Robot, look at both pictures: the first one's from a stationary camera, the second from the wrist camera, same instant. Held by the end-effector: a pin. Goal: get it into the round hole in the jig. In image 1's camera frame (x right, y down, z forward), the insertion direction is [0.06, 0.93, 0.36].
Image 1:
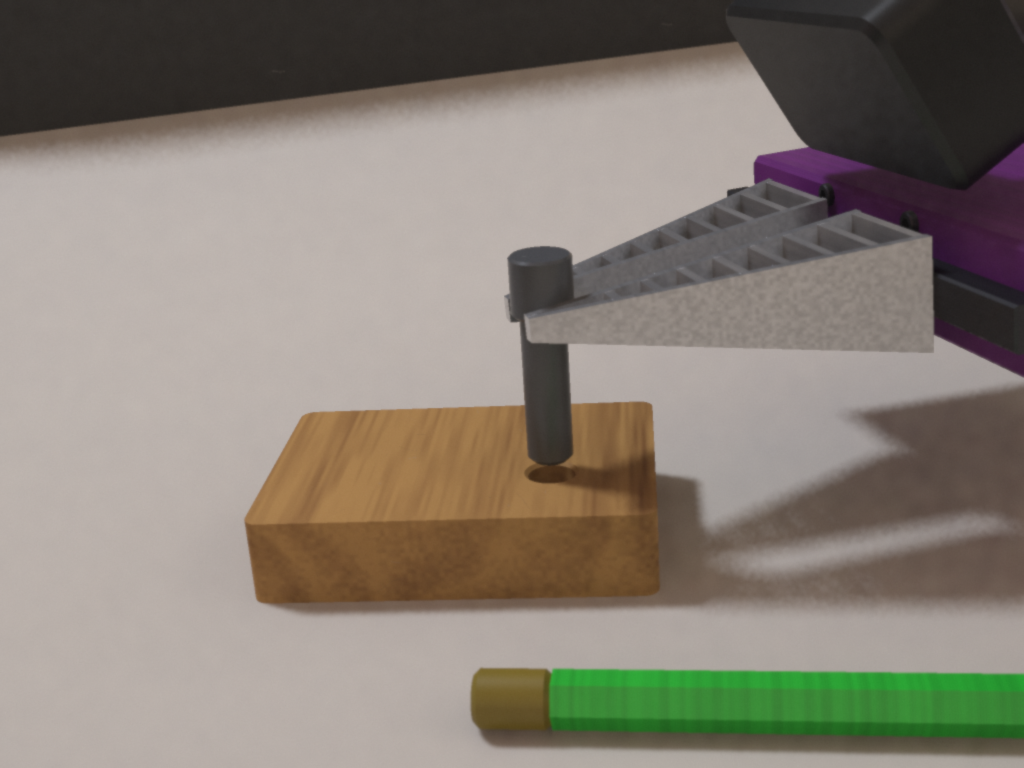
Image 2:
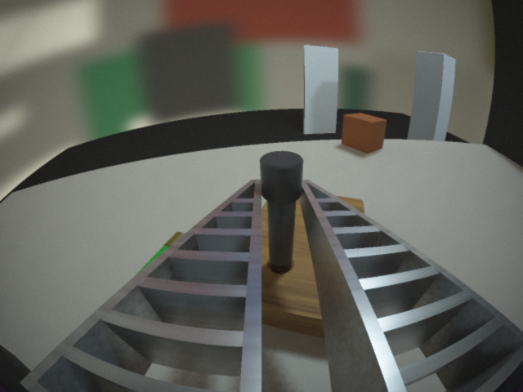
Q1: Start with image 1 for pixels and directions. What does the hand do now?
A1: It's lined up and straight, so guide it straight in.
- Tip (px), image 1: [550, 458]
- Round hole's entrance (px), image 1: [551, 471]
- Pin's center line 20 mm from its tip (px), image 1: [545, 365]
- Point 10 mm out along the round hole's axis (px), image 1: [548, 426]
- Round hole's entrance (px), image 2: [280, 263]
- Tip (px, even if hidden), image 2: [280, 258]
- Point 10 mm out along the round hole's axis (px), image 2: [281, 246]
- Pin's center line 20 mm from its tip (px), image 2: [281, 220]
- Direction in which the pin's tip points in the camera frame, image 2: [0.05, 0.84, 0.54]
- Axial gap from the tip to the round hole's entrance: 3 mm
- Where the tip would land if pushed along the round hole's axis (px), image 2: [280, 263]
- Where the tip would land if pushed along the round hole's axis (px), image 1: [551, 471]
